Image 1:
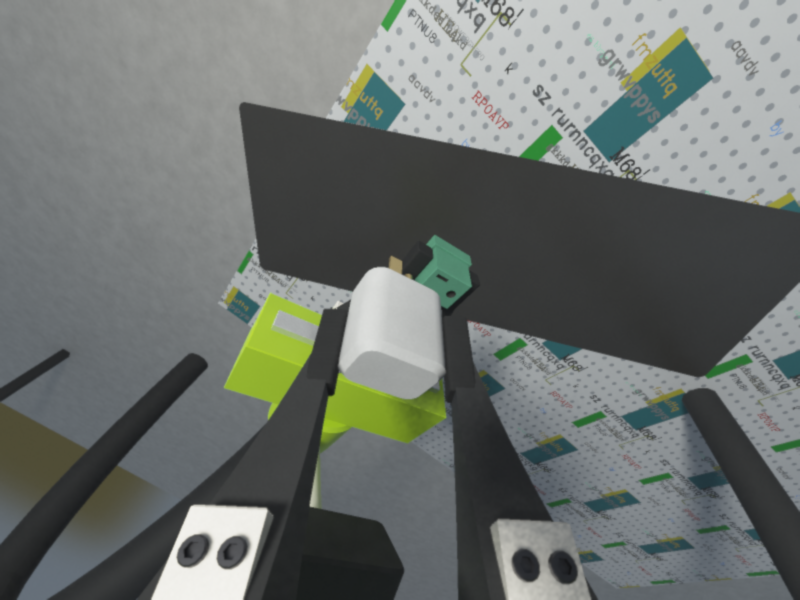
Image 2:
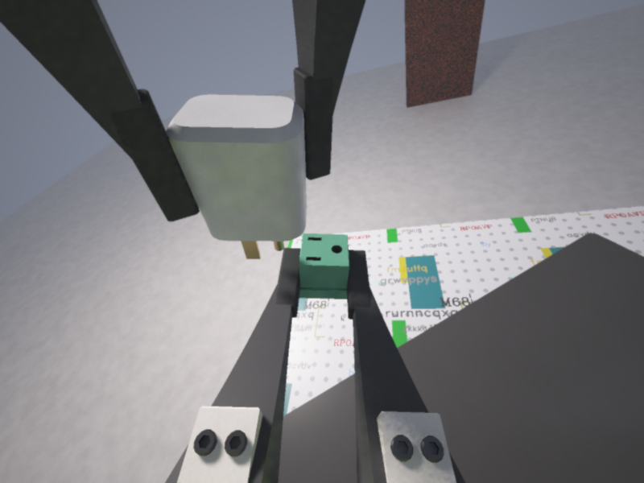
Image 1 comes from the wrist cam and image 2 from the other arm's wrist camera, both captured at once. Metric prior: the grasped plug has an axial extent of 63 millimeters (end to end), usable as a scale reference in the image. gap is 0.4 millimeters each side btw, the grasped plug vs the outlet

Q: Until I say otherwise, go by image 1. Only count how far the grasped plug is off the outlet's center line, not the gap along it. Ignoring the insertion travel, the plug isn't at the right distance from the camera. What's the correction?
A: Move it farther from the camera.
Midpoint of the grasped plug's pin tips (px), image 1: (398, 271)
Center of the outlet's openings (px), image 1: (442, 289)
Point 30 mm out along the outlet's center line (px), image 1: (445, 331)
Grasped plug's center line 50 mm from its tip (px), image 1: (393, 350)
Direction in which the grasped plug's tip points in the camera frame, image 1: [0.03, -0.71, 0.70]
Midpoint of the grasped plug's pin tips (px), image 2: (267, 247)
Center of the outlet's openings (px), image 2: (324, 248)
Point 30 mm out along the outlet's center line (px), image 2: (326, 199)
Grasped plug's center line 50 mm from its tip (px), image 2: (245, 149)
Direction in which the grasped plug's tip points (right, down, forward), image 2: [-0.02, 0.66, 0.75]
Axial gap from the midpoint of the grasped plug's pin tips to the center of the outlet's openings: 1.9 mm
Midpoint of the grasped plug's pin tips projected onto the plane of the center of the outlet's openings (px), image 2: (267, 250)
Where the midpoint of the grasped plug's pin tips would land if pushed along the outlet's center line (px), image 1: (398, 269)
